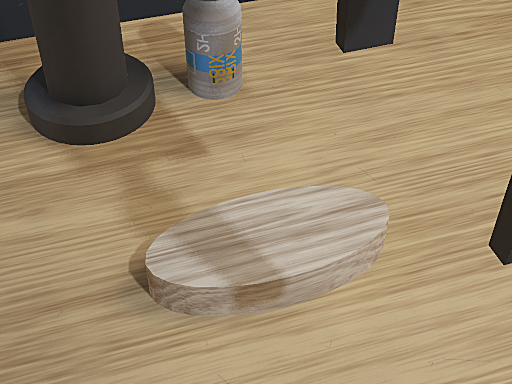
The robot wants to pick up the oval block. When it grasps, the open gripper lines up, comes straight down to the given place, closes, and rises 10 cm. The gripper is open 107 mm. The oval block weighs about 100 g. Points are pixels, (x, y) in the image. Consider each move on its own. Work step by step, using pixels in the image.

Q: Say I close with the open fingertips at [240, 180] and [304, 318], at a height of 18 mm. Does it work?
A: Way in: clear.
The fingers overlap it by 6 mm from their tips.
Width at the pads: 64 mm
Once gripped, the pads press on it head-on.
Weight: about 100 g
Center of mass: [270, 248], 2 mm horizontally from the middle of where it's gripped
The pads can hold that.
Answer: Yes.

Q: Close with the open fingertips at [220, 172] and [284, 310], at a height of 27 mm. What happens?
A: Way in: clear.
Between the pads: nothing. They close 2 mm short of it.
Answer: The fingers miss it, and close on air.

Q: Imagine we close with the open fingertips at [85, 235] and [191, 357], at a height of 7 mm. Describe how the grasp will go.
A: Way in: clear.
The fingers overlap it by 18 mm from their tips.
They only catch its edge, so the first finger pushes it aside.
Answer: A finger catches its edge, and pushes it aside.

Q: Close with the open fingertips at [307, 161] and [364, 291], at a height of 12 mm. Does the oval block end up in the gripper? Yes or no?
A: Way in: clear.
The fingers overlap it by 13 mm from their tips.
Width at the pads: 57 mm
Once gripped, the pads press on it about 15° from head-on.
Weight: about 100 g
Center of mass: [270, 248], 41 mm horizontally from the middle of where it's gripped
The pads can hold that.
Answer: Yes

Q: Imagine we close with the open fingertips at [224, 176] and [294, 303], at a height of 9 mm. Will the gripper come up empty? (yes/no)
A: Way in: clear.
The fingers overlap it by 16 mm from their tips.
Width at the pads: 64 mm
Once gripped, the pads press on it head-on.
Weight: about 100 g
Center of mass: [270, 248], 3 mm horizontally from the middle of where it's gripped
The pads can hold that.
Answer: no
